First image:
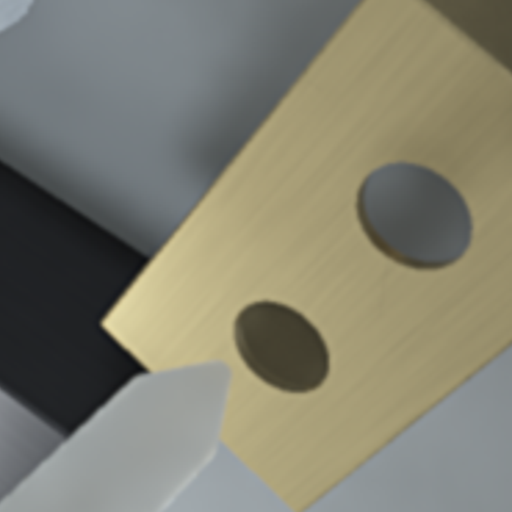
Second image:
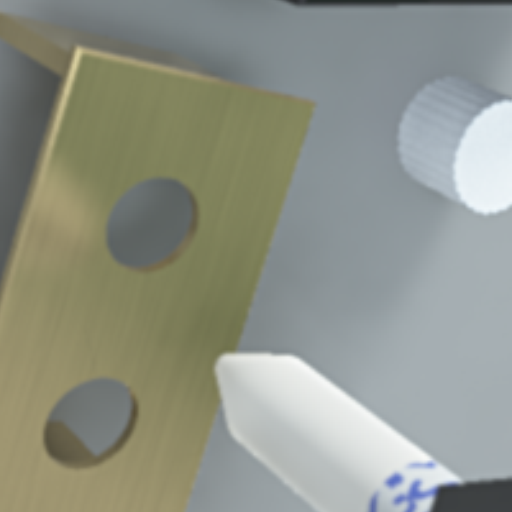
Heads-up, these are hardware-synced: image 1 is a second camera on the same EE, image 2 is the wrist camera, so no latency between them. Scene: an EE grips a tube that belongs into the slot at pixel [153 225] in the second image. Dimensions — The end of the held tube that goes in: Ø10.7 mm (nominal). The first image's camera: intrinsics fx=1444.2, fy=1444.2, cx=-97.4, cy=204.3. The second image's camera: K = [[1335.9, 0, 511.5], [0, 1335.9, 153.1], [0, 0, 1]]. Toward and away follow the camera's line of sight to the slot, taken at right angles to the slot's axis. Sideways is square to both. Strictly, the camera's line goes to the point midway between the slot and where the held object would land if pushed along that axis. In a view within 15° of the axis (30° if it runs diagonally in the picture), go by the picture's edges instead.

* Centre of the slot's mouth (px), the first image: (280, 347)
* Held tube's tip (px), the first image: (220, 370)
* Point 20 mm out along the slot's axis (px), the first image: (188, 440)
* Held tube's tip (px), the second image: (225, 365)
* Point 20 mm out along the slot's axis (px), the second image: (237, 285)
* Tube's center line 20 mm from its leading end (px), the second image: (322, 443)
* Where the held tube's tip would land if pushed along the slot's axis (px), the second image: (149, 303)
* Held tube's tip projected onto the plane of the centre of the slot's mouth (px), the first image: (308, 284)
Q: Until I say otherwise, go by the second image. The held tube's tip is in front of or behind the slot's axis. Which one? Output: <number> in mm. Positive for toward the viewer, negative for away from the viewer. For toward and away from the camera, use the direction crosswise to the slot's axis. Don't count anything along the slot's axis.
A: -7
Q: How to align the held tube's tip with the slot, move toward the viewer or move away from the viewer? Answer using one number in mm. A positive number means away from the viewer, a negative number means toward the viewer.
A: -7
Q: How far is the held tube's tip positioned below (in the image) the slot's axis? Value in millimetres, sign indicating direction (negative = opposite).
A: 8
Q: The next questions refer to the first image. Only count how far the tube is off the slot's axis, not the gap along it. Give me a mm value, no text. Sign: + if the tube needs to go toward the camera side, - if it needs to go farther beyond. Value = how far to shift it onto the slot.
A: -10
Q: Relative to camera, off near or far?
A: Near
